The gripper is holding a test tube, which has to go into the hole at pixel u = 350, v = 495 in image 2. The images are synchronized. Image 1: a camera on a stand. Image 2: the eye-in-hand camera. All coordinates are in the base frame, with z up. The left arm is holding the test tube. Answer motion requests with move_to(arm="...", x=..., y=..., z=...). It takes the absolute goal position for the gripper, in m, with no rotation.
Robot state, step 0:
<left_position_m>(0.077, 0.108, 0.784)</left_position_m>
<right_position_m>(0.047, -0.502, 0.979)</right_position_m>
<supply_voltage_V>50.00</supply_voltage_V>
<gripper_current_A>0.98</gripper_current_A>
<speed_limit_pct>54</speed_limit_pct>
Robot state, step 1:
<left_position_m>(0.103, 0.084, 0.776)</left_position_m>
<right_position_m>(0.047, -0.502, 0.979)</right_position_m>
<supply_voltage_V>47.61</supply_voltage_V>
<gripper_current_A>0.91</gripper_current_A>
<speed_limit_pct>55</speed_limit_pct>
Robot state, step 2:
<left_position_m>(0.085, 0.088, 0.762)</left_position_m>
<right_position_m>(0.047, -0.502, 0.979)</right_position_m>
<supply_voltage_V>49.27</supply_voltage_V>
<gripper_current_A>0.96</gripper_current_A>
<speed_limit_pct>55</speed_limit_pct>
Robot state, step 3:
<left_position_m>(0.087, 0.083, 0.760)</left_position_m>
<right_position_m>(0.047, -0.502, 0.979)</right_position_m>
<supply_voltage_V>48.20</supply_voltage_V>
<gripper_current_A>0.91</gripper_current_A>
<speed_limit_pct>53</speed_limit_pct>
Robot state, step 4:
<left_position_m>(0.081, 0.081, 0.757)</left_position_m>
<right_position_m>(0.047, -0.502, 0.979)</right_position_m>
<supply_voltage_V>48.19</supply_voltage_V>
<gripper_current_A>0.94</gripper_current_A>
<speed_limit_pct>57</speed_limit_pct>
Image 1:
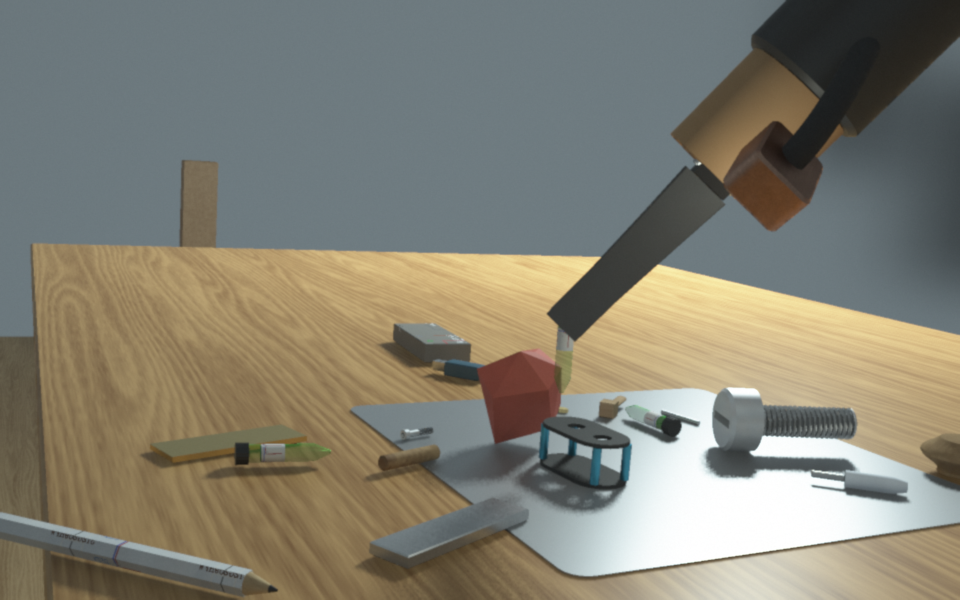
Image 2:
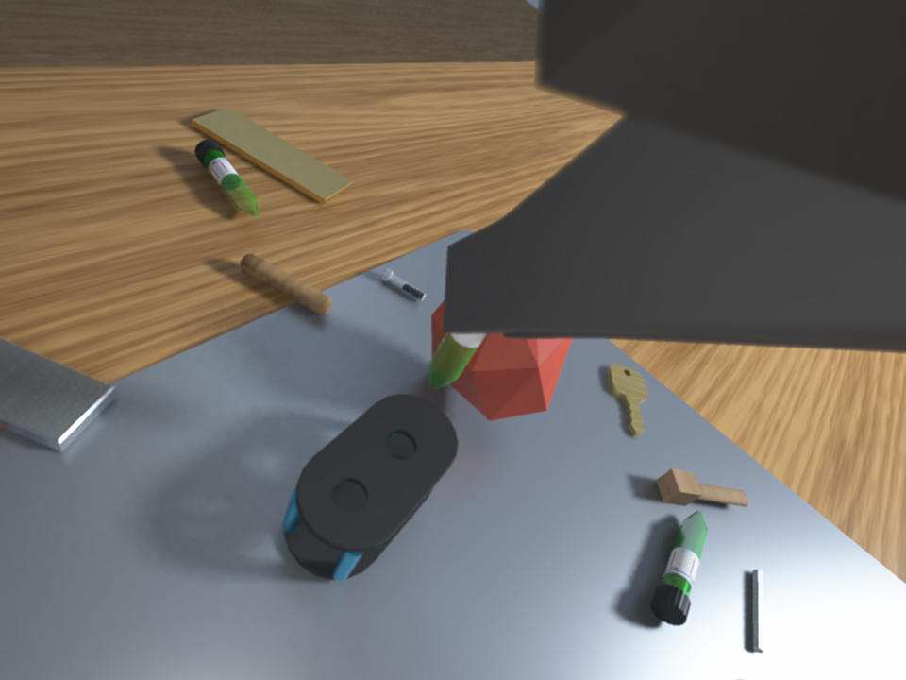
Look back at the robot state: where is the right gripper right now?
(0.047, -0.502, 0.979)
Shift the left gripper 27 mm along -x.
move_to(arm="left", x=0.054, y=0.081, z=0.757)
